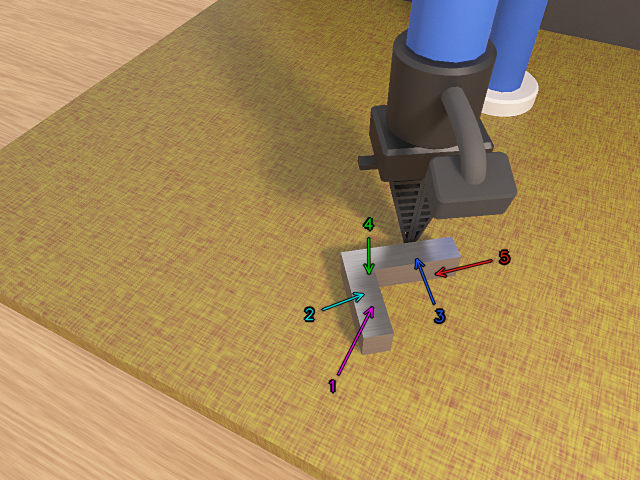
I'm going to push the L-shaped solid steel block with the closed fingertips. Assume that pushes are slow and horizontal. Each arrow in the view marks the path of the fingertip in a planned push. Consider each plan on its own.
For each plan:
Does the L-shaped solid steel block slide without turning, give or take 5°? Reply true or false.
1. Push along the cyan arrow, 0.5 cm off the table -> true
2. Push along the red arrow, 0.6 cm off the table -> true
